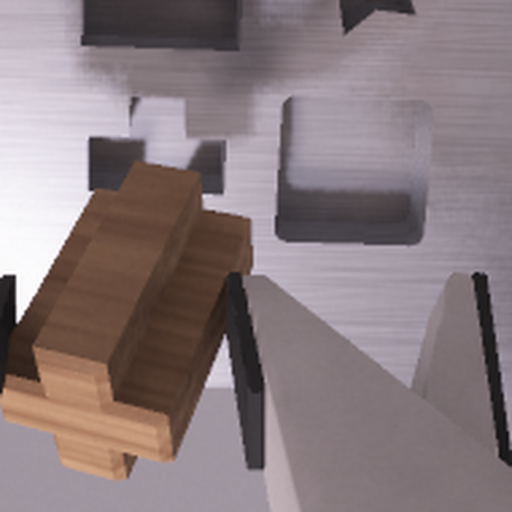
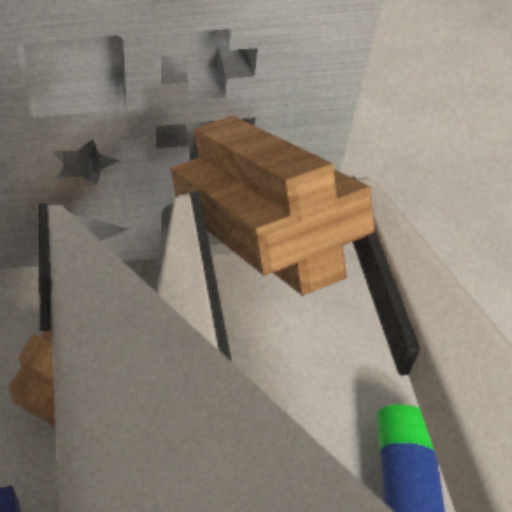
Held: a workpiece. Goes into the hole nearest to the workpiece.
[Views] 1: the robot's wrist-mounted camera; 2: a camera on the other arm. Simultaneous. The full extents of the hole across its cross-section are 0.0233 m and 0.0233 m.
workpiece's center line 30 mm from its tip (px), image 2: (301, 220)
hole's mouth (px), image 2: (208, 66)

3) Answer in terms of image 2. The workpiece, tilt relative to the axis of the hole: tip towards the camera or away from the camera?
away
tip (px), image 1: (177, 220)
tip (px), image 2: (218, 169)
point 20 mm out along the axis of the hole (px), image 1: (156, 199)
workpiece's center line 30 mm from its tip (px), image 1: (96, 385)
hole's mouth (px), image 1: (156, 165)
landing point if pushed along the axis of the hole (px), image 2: (196, 69)
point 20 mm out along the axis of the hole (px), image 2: (222, 125)

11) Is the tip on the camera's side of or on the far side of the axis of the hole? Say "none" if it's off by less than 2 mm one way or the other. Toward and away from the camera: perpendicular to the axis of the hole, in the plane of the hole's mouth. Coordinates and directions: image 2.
none
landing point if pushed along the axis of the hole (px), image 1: (173, 162)

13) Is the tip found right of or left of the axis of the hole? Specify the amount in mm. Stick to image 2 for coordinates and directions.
left, 2.9 mm

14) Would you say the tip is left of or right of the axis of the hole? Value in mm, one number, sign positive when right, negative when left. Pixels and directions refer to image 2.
-2.9
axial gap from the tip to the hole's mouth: 32.2 mm
